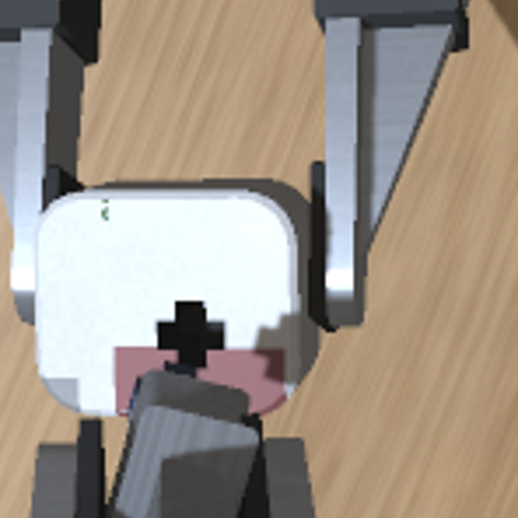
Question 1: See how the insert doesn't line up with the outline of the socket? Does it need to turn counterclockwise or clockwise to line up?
counterclockwise
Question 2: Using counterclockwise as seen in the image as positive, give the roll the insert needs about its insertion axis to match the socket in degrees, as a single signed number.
17
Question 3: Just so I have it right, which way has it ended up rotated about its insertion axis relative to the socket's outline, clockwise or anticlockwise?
Clockwise
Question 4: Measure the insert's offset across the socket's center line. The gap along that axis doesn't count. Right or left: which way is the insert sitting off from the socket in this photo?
right
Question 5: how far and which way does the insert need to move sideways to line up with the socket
3.2 mm left
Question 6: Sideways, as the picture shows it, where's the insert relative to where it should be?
Too far right
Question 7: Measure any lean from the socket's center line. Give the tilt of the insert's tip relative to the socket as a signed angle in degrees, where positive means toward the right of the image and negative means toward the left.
-14°
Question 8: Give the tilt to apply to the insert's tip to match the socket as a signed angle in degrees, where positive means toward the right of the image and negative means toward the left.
+14°
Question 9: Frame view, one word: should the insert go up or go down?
up
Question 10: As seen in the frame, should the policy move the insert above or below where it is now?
Above
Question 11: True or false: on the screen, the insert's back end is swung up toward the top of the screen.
False
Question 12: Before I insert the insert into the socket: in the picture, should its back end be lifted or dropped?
Lifted
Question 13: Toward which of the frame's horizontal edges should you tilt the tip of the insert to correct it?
Toward the bottom edge
